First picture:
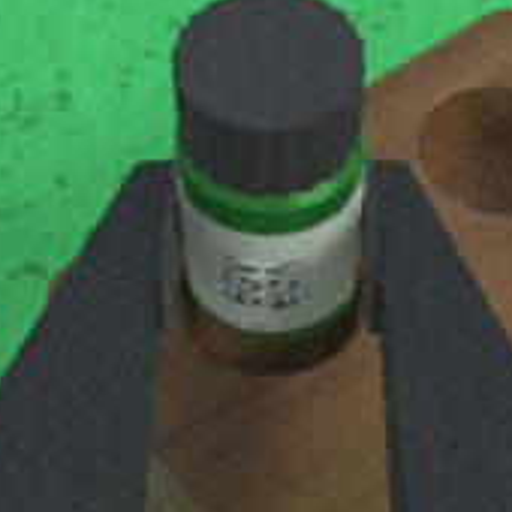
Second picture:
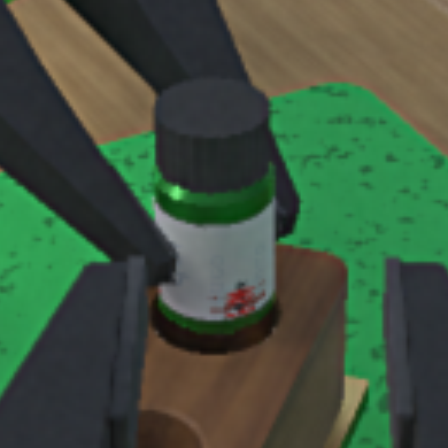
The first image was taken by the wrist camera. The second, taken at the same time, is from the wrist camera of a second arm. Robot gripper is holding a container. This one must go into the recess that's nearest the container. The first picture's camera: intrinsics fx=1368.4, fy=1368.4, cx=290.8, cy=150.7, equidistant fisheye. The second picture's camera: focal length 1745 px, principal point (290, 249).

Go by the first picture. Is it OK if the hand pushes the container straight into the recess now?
Yes. It's lined up and straight, so push it straight in.
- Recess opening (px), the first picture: (272, 293)
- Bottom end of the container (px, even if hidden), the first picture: (272, 279)
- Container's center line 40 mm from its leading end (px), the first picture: (268, 86)
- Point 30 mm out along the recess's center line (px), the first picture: (270, 159)
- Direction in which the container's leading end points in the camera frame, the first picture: [0.00, 0.62, 0.79]
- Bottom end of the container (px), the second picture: (216, 304)
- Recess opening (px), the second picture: (214, 312)
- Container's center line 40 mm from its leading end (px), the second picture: (212, 131)
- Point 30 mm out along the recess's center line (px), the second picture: (212, 186)
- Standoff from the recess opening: 2.5 mm
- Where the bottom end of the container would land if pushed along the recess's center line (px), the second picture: (216, 314)
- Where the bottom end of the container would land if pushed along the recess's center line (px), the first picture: (272, 288)
